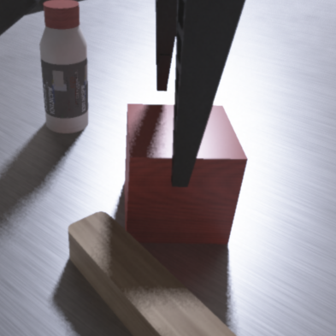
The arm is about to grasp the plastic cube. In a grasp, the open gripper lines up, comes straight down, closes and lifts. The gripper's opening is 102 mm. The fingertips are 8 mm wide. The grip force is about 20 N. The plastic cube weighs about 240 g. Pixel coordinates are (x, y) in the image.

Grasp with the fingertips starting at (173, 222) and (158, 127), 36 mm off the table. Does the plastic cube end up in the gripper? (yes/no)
yes
